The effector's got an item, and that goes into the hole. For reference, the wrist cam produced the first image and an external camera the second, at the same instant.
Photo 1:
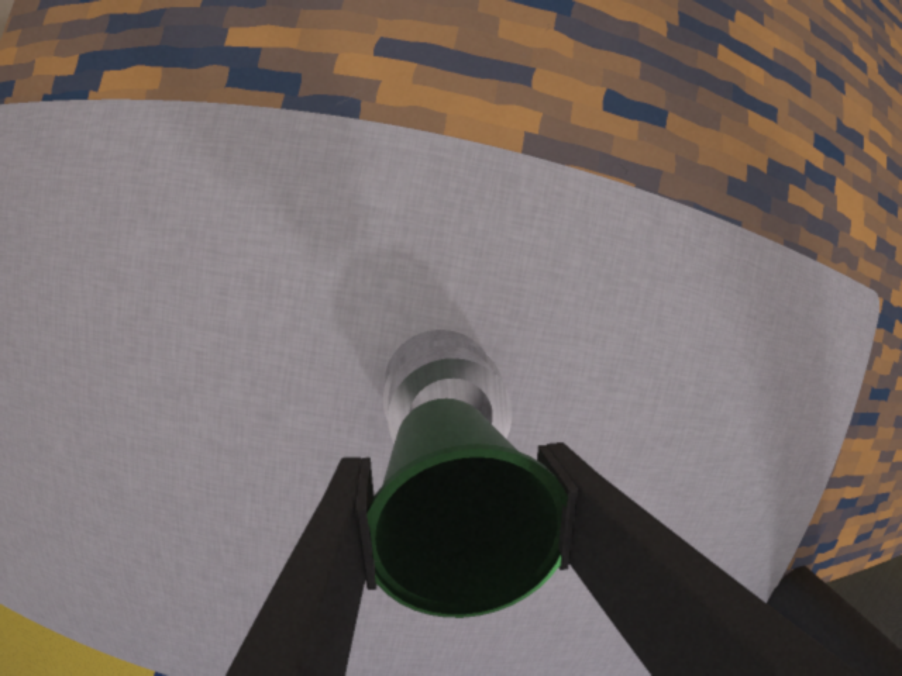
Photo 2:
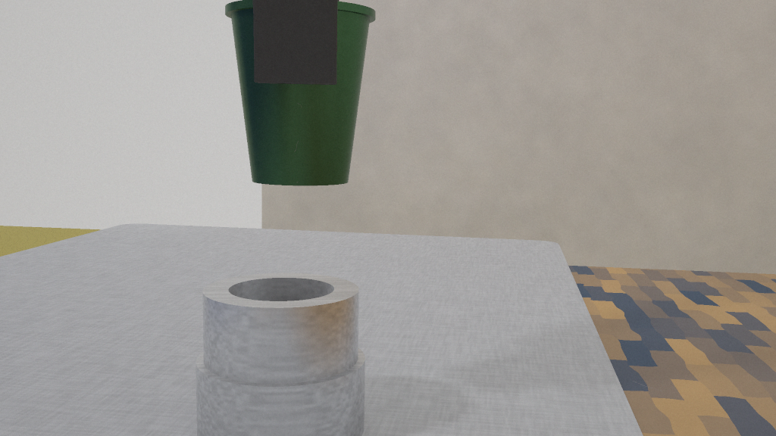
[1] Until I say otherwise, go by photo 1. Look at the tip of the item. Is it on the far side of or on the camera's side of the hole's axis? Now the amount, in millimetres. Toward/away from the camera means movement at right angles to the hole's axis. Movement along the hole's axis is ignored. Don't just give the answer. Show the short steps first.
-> Photo 1: leading end at (444, 443), hole at (451, 419)
Photo 2: leading end at (300, 181), hole at (281, 288)
Let g be the gap along the axis, d the offset away from photo 1's camera, and s the offset to the right in photo 1
s ≈ -4.1 mm
In photo 1 it looks 5.8 mm out along the axis: 0.39 g + 0.92 d + 0.03 s = 5.8
In photo 2 it looks 29.6 mm out along the axis: 0.97 g - 0.04 d - 0.22 s = 29.6
Solving: g = 29.3 mm, d = -6.0 mm
So: Camera's side, 6.0 mm
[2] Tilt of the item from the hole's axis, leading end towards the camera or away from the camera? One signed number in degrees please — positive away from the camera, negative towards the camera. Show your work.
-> If it were straight, the item would be seen about 25° from end-on
It's seen about 25° from end-on
Its tail end leans 25 - 25 = 0°
So: 0
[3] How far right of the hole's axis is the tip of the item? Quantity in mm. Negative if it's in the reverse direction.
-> -4.1
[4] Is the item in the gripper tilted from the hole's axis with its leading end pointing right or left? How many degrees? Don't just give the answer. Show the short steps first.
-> Leading end at (444, 443)
30 mm back along its center line: (458, 499)
If it were straight, that would be at (458, 499)
The difference has a component of 0.0 px left
At about 4.63 px/mm, that's 0.0 / 4.63 = 0.0 mm
Its tail end leans asin(0.0 / 30) = 0° that way
So: 0 degrees
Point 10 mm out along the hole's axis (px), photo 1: (454, 430)
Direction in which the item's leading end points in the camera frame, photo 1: [-0.12, -0.20, 0.97]
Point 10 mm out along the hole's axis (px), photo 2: (281, 252)
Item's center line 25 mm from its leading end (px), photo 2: (300, 90)
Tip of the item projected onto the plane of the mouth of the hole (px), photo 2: (300, 284)
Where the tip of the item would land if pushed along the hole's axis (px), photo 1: (434, 407)
